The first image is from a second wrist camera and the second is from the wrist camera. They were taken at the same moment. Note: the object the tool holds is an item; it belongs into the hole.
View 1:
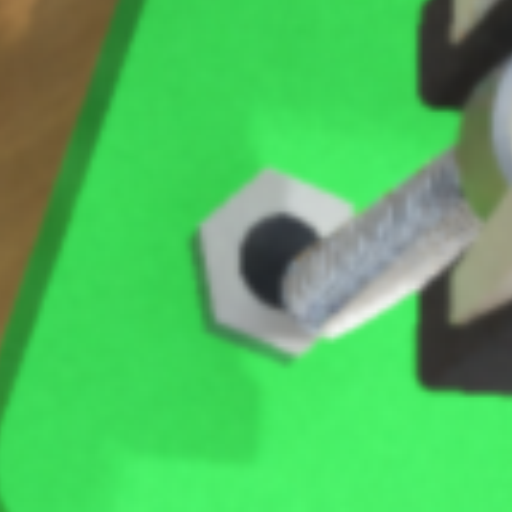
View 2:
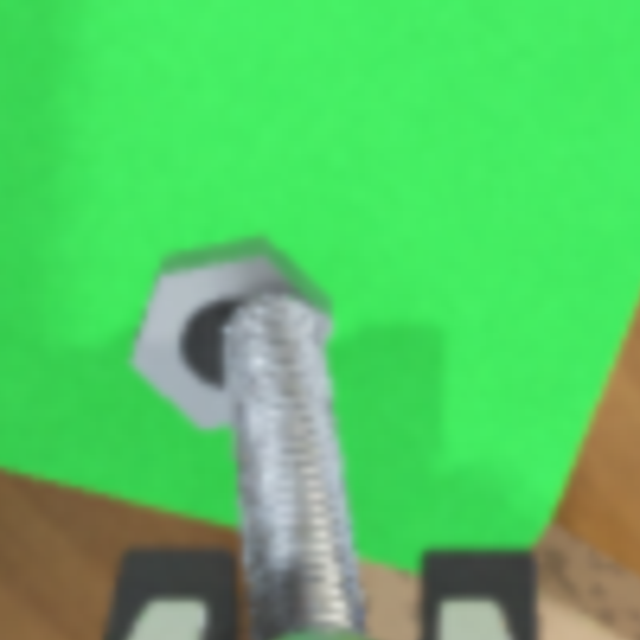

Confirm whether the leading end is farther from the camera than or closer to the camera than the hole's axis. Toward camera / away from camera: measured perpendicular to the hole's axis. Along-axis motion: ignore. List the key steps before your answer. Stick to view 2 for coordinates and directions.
View 2: leading end at (272, 335), hole at (232, 344)
View 1: leading end at (322, 291), hole at (283, 261)
Let g be the gap along the axis, d the offset away from view 2's camera, and s the offset to the right in view 2
s ≈ 3.3 mm
In view 2 it looks -0.9 mm out along the axis: 0.53 g + 0.85 d - 0.01 s = -0.9
In view 1 it looks 0.9 mm out along the axis: 0.43 g - 0.58 d - 0.69 s = 0.9
Solving: g = 3.3 mm, d = -3.1 mm
So: closer
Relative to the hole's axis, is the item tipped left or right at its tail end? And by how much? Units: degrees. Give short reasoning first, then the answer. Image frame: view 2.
Leading end at (272, 335)
30 mm back along its center line: (301, 568)
If it were straight, that would be at (260, 565)
The difference has a component of 41.2 px right
At about 14.34 px/mm, that's 41.2 / 14.34 = 2.9 mm
Its tail end leans asin(2.9 / 30) = 6° that way, so its leading end points left
So: right, 6 deg
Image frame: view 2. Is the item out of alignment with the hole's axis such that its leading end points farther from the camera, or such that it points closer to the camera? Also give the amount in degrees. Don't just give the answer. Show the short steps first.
If it were straight, the item would be seen about 31° from end-on
It's seen about 32° from end-on
Its tail end leans 32 - 31 = 1° farther from the camera, so its leading end points closer to the camera
So: closer, 1 deg
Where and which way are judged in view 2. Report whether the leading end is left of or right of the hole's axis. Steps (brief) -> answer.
Leading end at (272, 335), hole at (232, 344)
Gap along the axis ≈ 3.2 mm
Pushed straight in, it lands at (274, 314)
Its miss has a component of 39.4 px right
Scale that way ≈ 12.01 px/mm
Offset = 39.4 / 12.01 = 3.3 mm
So: right
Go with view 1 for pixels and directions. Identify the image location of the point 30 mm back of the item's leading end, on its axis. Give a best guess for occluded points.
(455, 207)
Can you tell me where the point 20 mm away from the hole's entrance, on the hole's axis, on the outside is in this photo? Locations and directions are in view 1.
(364, 182)
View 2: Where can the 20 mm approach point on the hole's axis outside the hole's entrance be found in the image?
(220, 486)
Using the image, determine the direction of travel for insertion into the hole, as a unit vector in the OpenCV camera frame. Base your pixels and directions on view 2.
[-0.04, -0.32, 0.95]
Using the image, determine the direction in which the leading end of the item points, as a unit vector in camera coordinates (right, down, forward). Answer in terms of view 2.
[-0.14, -0.33, 0.93]
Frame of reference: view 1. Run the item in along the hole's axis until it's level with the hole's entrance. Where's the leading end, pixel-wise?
(310, 302)
